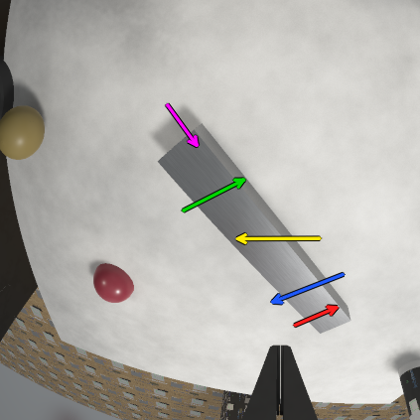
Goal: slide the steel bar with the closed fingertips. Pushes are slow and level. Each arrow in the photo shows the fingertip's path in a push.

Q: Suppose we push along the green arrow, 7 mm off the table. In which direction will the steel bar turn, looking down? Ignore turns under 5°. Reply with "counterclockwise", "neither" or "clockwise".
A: clockwise
